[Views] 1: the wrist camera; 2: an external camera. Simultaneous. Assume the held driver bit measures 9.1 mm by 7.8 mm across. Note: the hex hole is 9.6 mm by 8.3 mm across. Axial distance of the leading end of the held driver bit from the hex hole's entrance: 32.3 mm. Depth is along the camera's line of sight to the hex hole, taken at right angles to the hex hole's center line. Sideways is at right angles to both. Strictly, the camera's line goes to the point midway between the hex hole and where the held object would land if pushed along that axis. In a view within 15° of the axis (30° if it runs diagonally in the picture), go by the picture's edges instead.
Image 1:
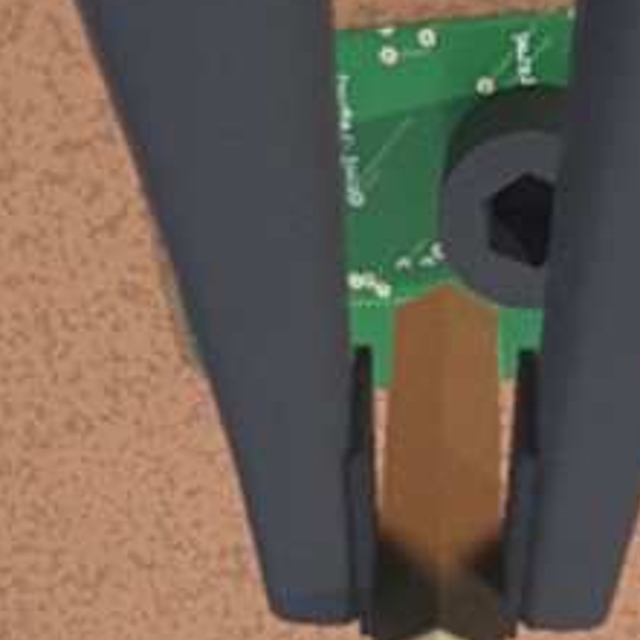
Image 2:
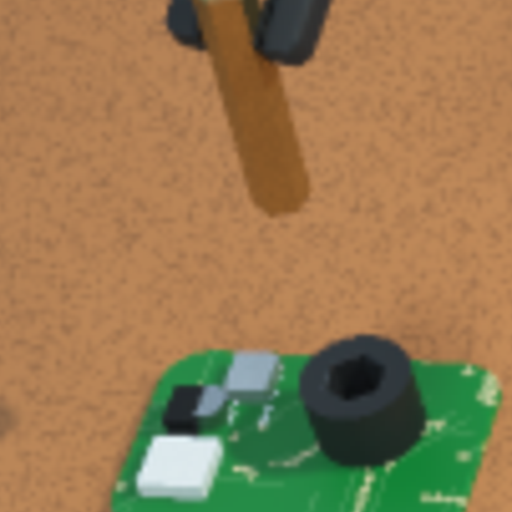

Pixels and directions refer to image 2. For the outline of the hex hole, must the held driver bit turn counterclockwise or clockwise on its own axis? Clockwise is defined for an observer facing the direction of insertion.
Counterclockwise
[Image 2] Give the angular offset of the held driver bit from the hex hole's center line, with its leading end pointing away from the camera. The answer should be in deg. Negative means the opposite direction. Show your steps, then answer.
If it were straight, the held driver bit would be seen about 48° from end-on
It's seen about 47° from end-on
Its rear end leans 48 - 47 = 1° closer to the camera, so its leading end points farther from the camera
Answer: 1
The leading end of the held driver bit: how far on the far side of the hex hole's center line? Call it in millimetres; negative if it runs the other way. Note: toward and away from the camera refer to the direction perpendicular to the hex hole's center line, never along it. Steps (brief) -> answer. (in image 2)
Image 2: leading end at [282, 198], hex hole at [354, 376]
Image 1: leading end at [445, 331], hex hole at [531, 223]
Let g be the gap along the axis, d the offset away from image 2's camera, and s the offset to the right in image 2
s ≈ -1.5 mm
In image 2 it looks 28.7 mm out along the axis: 0.71 g + 0.71 d = 28.7
In image 1 it looks 8.2 mm out along the axis: 0.42 g - 0.73 d - 0.54 s = 8.2
Solving: g = 32.1 mm, d = 8.3 mm
Answer: 8.3
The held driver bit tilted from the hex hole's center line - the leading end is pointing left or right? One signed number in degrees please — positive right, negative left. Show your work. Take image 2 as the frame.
Leading end at [282, 198]
30 mm back along its center line: [241, 52]
If it were straight, that would be at [231, 52]
The difference has a component of 8.6 px right
At about 7.05 px/mm, that's 8.6 / 7.05 = 1.2 mm
Its rear end leans asin(1.2 / 30) = 2° that way, so its leading end points left
Answer: -2
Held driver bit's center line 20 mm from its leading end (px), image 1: [442, 471]
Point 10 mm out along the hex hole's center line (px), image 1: [528, 272]
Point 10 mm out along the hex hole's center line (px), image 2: [339, 333]
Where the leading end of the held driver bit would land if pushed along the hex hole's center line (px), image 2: [333, 343]
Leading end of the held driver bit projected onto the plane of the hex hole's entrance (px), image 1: [466, 161]
